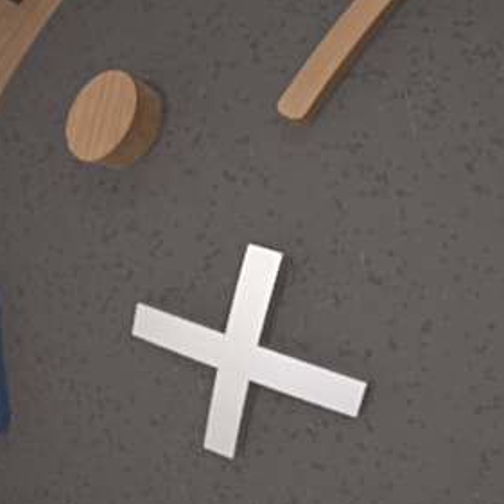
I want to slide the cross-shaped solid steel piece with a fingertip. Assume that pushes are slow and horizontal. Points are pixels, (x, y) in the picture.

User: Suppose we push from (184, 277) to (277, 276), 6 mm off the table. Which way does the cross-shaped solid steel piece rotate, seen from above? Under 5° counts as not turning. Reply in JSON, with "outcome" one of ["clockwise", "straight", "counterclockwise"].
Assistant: {"outcome": "clockwise"}
